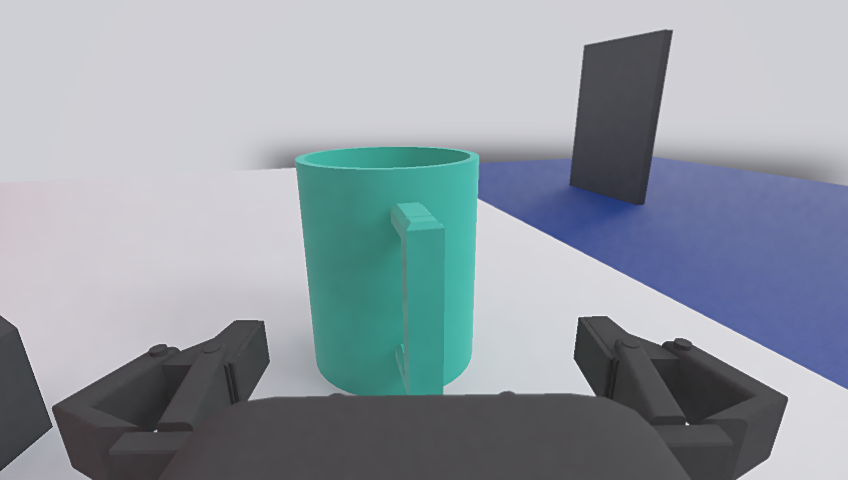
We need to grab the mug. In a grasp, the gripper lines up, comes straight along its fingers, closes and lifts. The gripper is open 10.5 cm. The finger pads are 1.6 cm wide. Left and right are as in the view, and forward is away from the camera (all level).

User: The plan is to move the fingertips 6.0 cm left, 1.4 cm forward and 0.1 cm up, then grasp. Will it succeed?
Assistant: No.

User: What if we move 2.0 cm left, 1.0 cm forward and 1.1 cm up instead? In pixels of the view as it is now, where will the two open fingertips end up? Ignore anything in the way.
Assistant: (217, 298) and (513, 295)

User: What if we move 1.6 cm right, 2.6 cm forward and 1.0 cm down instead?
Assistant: (332, 326) and (589, 323)

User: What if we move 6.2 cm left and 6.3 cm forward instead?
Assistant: (187, 270) and (403, 268)
